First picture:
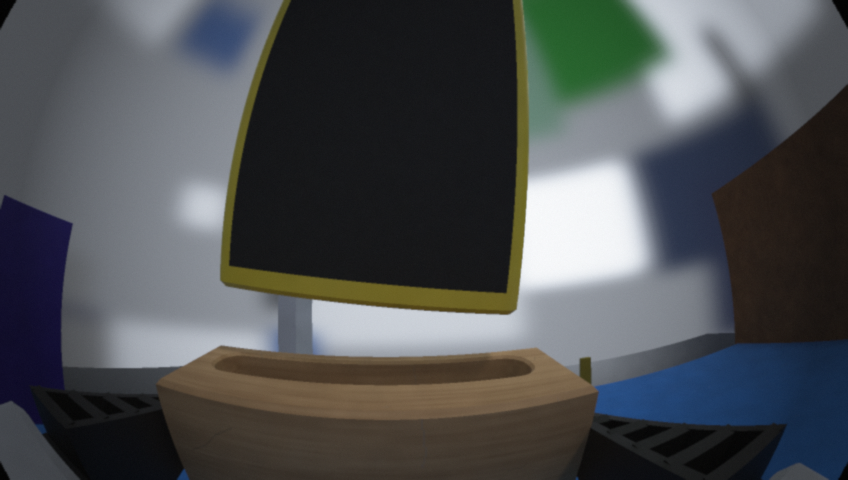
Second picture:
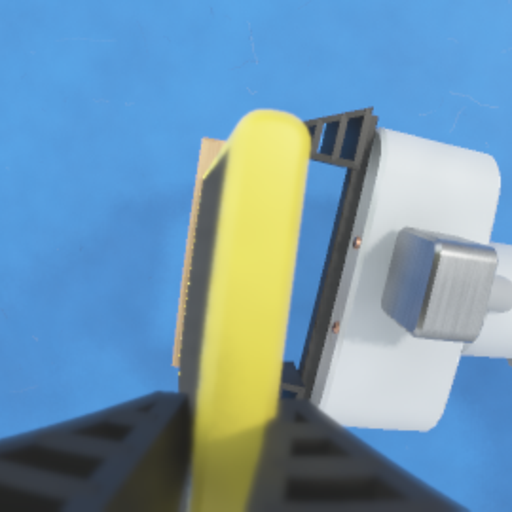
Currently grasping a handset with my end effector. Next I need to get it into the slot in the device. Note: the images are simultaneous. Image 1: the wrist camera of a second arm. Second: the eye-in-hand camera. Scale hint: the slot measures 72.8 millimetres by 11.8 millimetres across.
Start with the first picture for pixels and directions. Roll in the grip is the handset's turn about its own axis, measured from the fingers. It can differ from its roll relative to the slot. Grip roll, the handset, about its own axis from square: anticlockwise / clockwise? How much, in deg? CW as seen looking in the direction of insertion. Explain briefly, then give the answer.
Across its tip, its midline runs from (229, 284) to (507, 312)
Square in the fingers, that would run from (220, 287) to (500, 308)
So it's rolled about 8° clockwise
Answer: 8 degrees clockwise
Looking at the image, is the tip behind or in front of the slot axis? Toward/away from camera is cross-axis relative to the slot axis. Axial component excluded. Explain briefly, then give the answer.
Tip at (361, 302), slot at (365, 371)
Gap along the axis ≈ 14.5 mm
Pushed straight in, it lands at (363, 364)
Its miss has a component of 6.9 px away from the viewer
Scale that way ≈ 1.73 px/mm
Offset = 6.9 / 1.73 = 4.0 mm
Answer: behind
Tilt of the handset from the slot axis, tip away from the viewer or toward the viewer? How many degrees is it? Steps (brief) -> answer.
If it were straight, the handset would be seen about 80° from end-on
It's seen about 78° from end-on
Its rear end leans 80 - 78 = 2° toward the viewer, so its tip points away from the viewer
Answer: 2 degrees away
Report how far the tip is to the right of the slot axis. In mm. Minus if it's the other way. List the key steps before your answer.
Tip at (361, 302), slot at (365, 371)
Gap along the axis ≈ 14.5 mm
Pushed straight in, it lands at (363, 364)
Its miss has a component of 1.7 px to the left
Scale that way ≈ 4.55 px/mm
Offset = 1.7 / 4.55 = 0.4 mm
Answer: -0.4
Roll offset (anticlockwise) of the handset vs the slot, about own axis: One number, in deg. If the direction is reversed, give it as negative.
0
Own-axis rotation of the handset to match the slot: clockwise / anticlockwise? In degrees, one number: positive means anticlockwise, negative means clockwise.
0
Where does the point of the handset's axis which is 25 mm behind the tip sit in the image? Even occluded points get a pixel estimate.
(371, 186)
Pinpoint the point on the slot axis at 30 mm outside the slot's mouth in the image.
(362, 229)
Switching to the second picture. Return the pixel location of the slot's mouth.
(213, 262)
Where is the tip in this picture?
(201, 271)
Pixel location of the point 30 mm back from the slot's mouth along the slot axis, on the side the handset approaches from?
(214, 281)
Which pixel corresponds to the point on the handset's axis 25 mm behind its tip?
(204, 282)
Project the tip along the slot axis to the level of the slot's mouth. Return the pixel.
(202, 263)
